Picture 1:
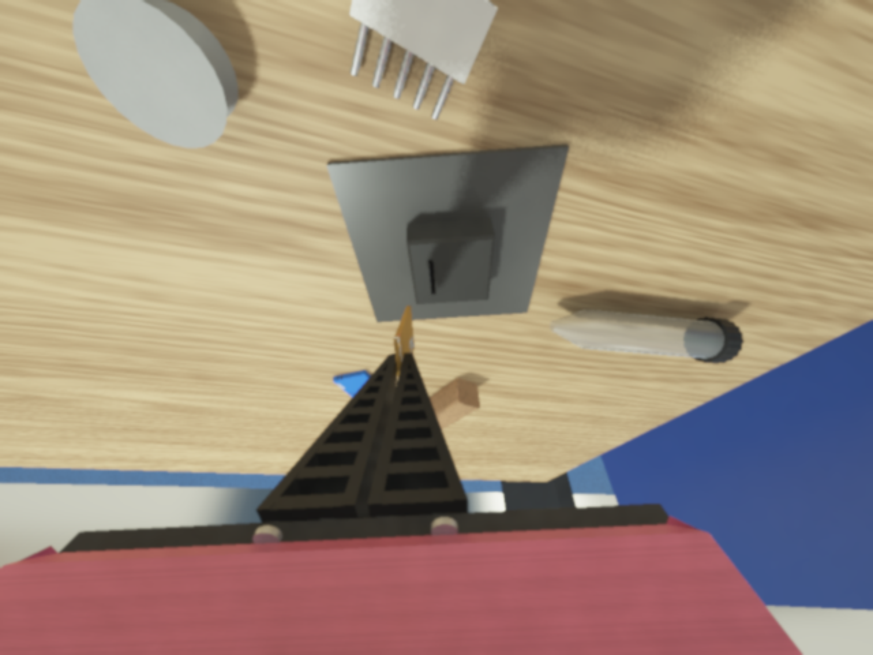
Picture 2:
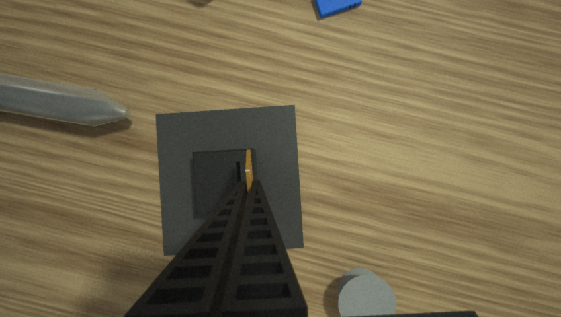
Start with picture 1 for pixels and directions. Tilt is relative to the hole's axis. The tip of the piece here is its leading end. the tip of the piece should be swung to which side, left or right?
left
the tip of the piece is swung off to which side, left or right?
right
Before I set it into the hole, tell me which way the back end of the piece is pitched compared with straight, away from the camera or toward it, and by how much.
Toward the camera by 21°
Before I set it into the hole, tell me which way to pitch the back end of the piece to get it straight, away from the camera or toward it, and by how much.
Away from the camera by 21°
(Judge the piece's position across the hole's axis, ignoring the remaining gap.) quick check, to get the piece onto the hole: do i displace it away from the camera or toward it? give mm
toward the camera, 8.6 mm
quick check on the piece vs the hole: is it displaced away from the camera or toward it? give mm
away from the camera, 8.6 mm
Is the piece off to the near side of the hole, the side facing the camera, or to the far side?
far
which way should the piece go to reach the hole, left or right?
right
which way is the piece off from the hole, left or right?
left
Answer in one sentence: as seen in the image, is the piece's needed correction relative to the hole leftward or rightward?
Its needed correction is rightward.
